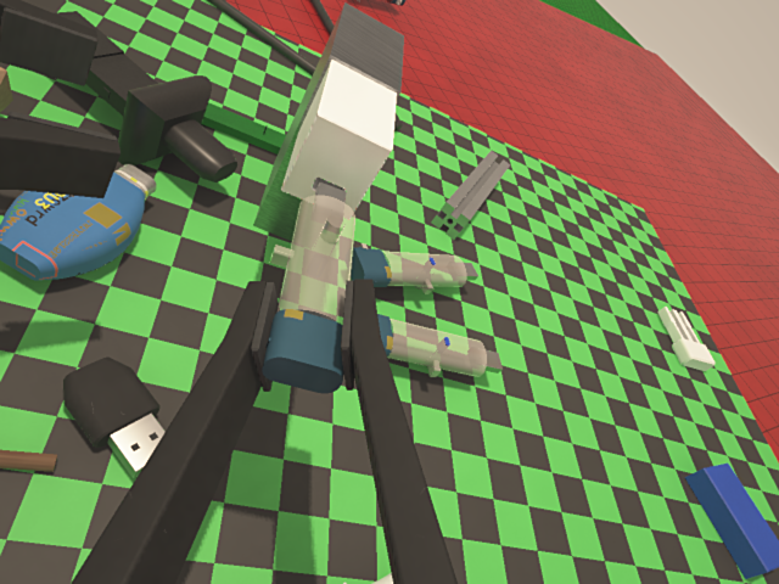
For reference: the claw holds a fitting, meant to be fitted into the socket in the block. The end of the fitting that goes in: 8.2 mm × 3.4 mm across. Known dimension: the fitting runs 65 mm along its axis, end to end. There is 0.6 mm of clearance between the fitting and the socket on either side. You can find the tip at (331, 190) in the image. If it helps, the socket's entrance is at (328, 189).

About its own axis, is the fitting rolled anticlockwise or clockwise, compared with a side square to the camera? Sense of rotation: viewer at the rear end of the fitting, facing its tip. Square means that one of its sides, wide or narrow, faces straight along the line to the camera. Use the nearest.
clockwise

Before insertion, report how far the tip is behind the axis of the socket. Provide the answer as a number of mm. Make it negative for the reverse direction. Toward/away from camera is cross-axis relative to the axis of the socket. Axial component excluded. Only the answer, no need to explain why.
-4.5

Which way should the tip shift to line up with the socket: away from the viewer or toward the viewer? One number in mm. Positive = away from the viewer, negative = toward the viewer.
+4.5

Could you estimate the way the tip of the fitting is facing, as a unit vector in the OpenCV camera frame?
[0.02, -0.72, 0.69]

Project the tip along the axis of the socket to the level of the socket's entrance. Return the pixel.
(333, 177)

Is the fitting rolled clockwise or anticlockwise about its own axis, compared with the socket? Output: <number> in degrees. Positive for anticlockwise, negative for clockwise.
+4

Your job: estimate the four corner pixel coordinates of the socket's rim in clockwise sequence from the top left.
(317, 177), (345, 190), (339, 201), (311, 188)

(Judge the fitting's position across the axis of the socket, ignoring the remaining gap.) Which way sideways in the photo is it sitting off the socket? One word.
right

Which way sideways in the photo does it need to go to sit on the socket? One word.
left

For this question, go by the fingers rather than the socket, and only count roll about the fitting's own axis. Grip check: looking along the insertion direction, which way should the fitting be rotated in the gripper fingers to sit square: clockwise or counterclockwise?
Counterclockwise

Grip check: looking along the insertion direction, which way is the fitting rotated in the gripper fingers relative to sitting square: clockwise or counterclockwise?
Clockwise

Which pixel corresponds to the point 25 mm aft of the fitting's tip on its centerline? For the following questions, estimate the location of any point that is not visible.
(322, 248)

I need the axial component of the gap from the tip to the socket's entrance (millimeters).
6.6

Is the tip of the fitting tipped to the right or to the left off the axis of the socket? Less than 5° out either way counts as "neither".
neither

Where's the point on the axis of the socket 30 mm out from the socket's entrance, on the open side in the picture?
(315, 255)

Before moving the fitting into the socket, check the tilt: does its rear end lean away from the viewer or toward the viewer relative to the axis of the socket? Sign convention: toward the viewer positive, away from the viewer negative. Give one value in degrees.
0

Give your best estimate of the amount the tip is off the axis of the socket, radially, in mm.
4.5
